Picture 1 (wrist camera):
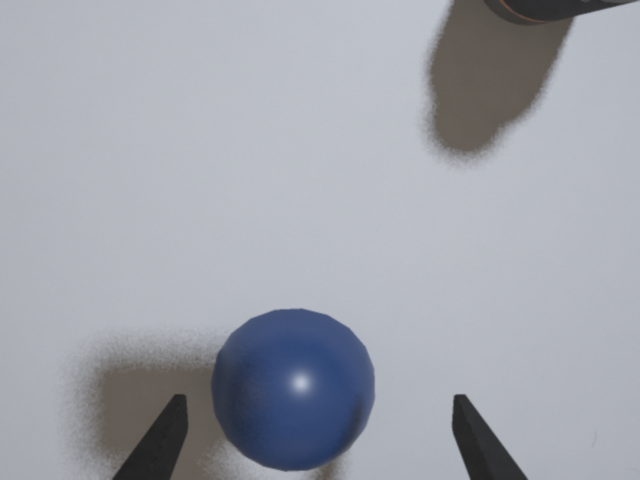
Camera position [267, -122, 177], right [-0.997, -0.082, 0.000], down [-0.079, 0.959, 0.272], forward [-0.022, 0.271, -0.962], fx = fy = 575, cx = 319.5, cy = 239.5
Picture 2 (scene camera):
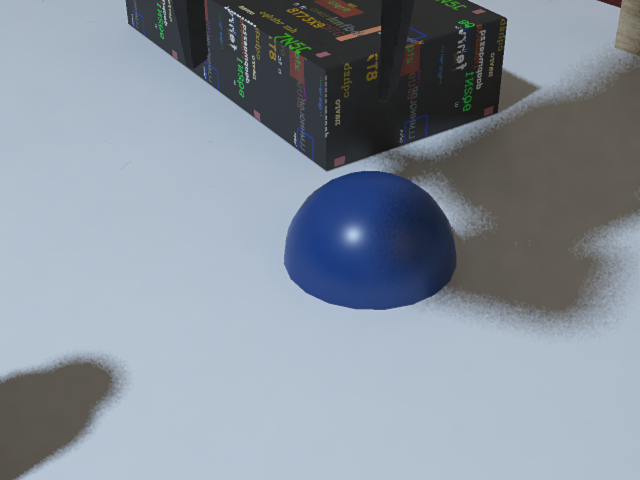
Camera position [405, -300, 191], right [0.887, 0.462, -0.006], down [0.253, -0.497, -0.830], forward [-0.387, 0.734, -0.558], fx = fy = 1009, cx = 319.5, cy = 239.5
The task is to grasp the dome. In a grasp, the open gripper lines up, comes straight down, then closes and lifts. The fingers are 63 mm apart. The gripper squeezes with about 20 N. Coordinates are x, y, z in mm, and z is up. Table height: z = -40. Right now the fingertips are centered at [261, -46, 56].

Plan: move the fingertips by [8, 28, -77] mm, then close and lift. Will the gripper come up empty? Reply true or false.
true

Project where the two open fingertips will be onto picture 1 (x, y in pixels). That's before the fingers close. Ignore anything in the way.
[208, 360] and [374, 360]
